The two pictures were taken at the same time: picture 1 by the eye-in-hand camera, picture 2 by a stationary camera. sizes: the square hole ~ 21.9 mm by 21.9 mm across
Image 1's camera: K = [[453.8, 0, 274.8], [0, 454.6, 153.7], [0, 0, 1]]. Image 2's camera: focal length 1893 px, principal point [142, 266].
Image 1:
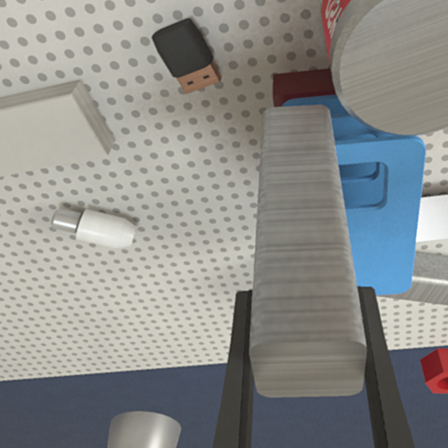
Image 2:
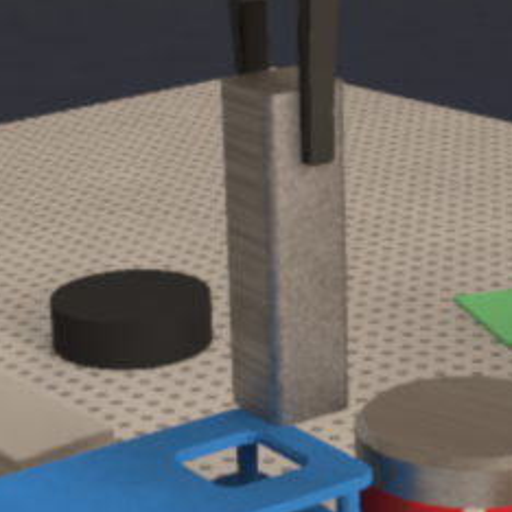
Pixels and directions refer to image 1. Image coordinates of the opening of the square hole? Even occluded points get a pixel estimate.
[354, 188]
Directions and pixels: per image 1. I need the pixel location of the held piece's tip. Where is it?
[297, 134]
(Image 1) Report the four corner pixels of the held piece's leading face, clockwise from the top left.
[261, 108], [330, 104], [329, 157], [266, 161]
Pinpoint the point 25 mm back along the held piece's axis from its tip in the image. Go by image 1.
[299, 186]
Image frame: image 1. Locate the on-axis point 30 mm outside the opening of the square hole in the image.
[366, 256]
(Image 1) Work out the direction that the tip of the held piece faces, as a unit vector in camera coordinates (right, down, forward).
[0.01, -0.62, 0.78]
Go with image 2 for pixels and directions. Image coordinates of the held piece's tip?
[290, 403]
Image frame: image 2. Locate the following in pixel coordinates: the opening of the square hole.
[241, 458]
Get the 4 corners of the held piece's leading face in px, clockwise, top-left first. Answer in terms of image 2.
[227, 399], [303, 379], [354, 407], [277, 429]
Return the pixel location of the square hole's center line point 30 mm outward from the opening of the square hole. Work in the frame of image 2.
[236, 329]
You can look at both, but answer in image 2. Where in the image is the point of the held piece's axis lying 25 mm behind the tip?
[287, 302]
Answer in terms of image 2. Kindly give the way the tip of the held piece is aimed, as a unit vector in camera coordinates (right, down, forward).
[0.05, 0.95, 0.31]
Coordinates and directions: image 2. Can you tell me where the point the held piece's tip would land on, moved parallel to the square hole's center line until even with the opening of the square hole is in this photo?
[290, 404]
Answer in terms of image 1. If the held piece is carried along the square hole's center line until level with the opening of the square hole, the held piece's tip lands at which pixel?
[297, 133]
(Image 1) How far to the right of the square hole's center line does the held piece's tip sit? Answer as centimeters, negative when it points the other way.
-1.68
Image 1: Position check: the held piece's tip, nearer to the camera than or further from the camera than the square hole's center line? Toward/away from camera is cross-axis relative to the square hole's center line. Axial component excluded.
Nearer
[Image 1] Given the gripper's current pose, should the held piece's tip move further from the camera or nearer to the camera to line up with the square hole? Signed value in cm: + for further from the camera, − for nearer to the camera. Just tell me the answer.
+2.73
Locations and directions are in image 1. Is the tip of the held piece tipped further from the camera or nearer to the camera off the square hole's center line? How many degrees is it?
0.0°
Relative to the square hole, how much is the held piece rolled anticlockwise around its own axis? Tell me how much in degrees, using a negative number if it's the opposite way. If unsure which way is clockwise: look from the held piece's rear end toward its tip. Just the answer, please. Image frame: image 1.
-2.9
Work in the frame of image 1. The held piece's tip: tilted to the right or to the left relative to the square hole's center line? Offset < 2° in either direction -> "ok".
ok
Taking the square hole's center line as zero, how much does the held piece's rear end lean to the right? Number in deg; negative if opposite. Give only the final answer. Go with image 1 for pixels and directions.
0.0
